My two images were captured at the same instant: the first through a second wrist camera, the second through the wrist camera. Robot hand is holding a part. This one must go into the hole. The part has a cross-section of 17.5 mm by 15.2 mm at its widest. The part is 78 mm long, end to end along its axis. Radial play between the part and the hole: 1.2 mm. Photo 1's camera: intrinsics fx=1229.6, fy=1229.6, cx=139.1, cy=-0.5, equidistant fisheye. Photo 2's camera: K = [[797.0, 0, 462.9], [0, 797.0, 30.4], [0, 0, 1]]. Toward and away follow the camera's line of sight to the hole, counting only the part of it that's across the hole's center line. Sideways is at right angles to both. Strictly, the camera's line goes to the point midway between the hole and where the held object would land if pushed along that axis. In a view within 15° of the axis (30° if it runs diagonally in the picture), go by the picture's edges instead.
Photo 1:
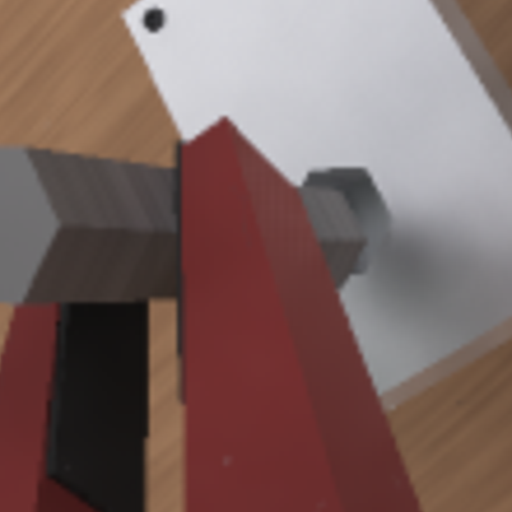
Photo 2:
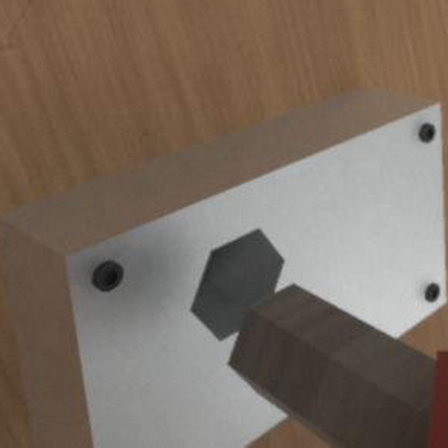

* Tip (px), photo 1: (314, 241)
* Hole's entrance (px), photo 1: (336, 221)
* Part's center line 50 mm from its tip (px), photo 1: (139, 234)
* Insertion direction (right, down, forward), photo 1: [0.55, 0.22, 0.81]
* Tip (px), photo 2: (274, 336)
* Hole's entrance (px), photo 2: (240, 284)
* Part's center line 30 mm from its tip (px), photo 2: (407, 420)
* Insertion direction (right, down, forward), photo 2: [-0.79, -0.13, 0.60]
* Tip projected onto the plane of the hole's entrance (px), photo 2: (213, 303)
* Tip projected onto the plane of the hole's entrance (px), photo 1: (356, 247)
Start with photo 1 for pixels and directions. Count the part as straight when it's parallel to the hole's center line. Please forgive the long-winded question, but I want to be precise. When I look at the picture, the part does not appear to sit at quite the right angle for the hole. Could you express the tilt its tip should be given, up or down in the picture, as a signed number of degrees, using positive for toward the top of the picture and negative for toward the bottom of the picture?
-2°
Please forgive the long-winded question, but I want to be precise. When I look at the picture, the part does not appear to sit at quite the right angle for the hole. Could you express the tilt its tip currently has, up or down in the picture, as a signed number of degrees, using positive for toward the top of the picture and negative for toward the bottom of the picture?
+2°
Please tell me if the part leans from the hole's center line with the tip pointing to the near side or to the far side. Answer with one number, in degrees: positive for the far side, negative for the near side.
2
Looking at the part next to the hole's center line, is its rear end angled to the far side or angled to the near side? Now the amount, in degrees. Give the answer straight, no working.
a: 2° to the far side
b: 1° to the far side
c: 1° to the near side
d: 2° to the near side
d
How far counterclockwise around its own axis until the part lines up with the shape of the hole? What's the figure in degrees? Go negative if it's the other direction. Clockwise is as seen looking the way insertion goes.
0
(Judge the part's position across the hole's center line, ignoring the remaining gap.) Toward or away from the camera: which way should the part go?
Away from the camera
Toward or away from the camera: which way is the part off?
Toward the camera
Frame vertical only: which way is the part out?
Toward the bottom
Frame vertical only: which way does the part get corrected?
Toward the top
